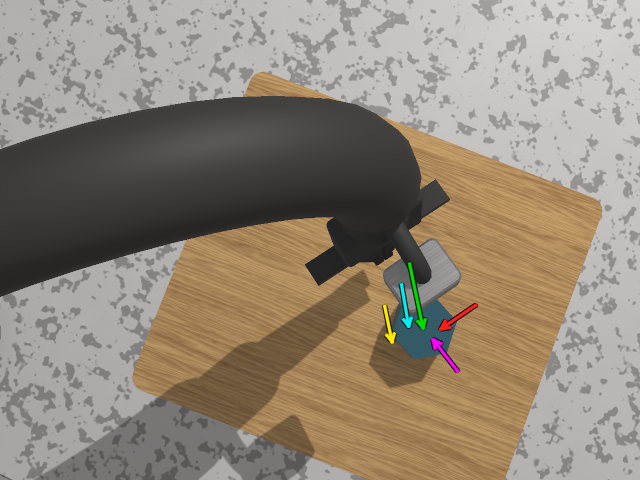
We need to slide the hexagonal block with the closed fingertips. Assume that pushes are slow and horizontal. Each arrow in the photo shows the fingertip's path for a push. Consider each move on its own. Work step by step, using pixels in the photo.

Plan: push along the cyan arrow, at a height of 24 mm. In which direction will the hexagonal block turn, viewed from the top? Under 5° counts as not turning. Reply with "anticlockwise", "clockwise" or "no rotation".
Center of mass: (422, 327)
Path: (401, 284) to (408, 326)
Looking along the push, its line passes 12 mm right of the center of mass.
Pushing on the right turns it counterclockwise.
Answer: anticlockwise

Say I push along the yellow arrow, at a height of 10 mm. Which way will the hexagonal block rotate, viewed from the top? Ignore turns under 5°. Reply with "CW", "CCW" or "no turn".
Center of mass: (422, 327)
Path: (384, 305) to (392, 341)
Looking along the push, its line passes 28 mm right of the center of mass.
Pushing on the right turns it counterclockwise.
Answer: CCW
